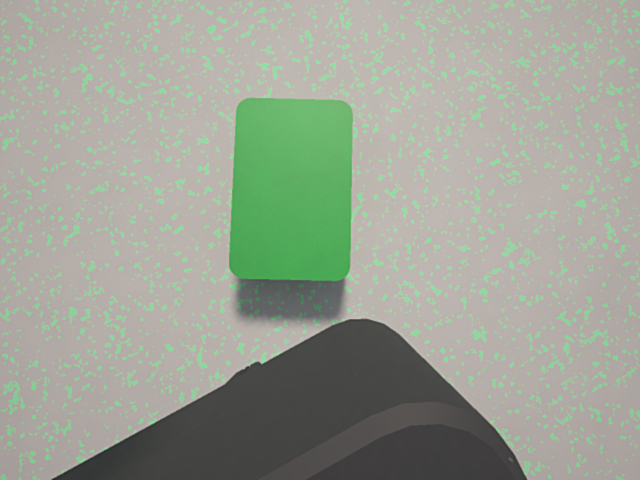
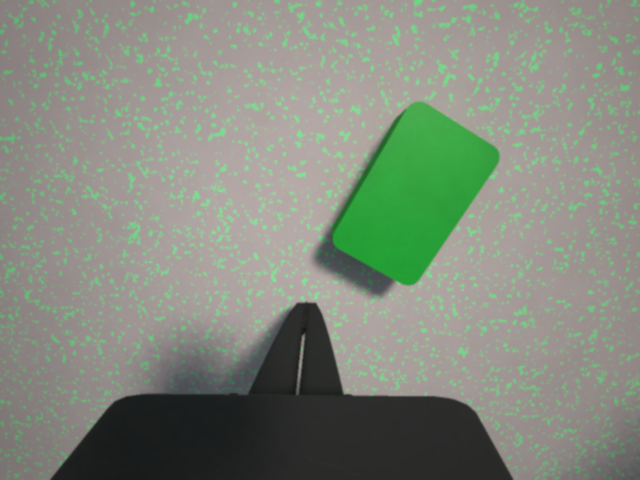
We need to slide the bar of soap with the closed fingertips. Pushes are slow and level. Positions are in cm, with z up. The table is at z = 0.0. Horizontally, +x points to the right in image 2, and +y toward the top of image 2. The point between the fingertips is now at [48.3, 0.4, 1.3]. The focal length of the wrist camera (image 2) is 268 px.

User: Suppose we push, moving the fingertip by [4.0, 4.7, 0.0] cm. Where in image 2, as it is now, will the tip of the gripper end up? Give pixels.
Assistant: [380, 223]

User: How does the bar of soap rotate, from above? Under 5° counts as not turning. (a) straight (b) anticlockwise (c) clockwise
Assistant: a
